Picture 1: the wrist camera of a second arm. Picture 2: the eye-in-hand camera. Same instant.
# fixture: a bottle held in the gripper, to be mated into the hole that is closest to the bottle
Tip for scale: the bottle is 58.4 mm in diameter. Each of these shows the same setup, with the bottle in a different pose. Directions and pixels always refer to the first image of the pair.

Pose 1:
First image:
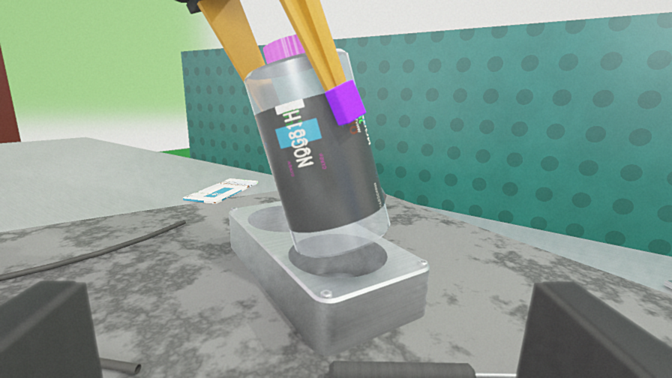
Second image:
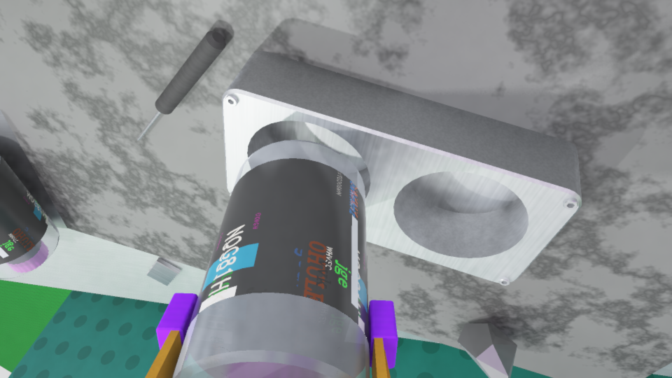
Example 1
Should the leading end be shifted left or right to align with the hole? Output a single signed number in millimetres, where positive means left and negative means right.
3.0

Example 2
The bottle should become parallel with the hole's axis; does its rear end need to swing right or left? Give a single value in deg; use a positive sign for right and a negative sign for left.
16
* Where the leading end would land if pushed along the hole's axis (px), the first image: x=342, y=251
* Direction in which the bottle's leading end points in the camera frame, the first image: [0.26, 0.95, 0.18]
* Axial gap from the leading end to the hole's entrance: 9.5 mm

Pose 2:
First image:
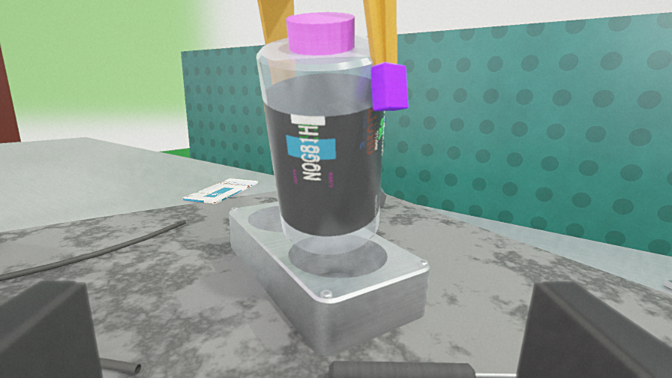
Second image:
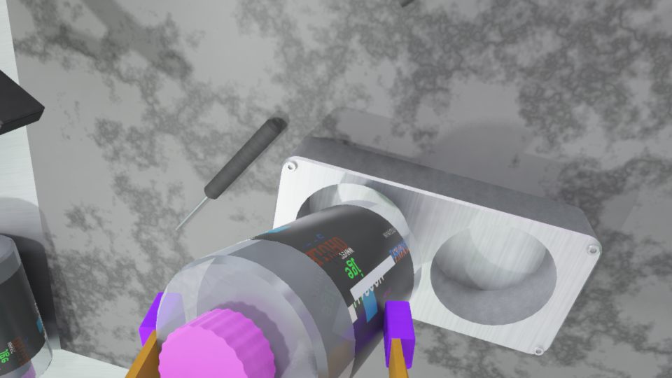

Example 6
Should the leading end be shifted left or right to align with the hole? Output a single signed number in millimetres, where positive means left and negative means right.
-4.8

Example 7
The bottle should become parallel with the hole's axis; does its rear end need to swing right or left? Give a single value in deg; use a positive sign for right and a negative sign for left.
3
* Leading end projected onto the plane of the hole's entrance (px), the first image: x=330, y=247
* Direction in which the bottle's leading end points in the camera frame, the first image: [0.03, 0.82, 0.57]
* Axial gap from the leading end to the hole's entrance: 16.7 mm

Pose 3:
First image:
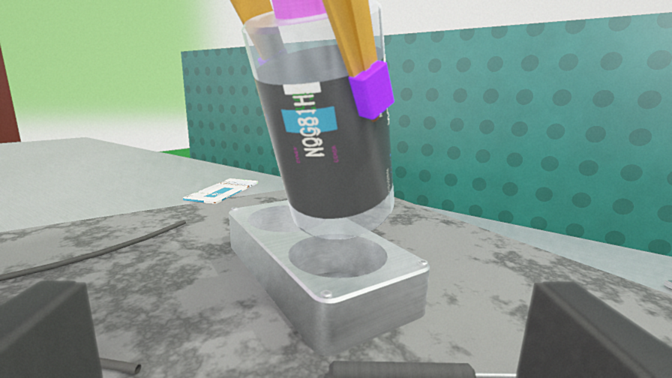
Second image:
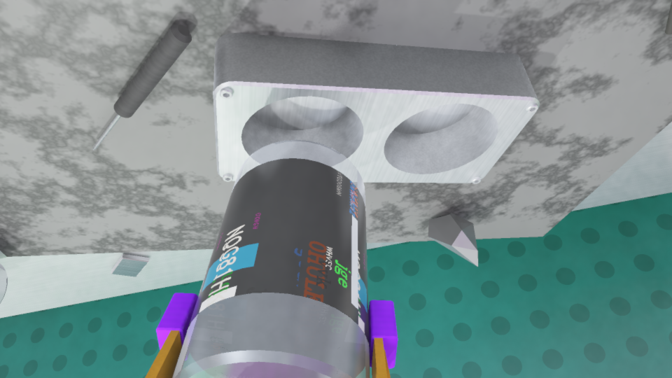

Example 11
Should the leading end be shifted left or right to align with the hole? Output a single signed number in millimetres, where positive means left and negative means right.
2.2

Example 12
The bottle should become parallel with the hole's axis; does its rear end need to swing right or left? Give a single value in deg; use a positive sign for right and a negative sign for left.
9
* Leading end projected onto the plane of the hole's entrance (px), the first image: x=341, y=254
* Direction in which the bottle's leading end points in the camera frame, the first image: [0.14, 0.82, 0.56]
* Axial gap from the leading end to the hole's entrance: 30.2 mm
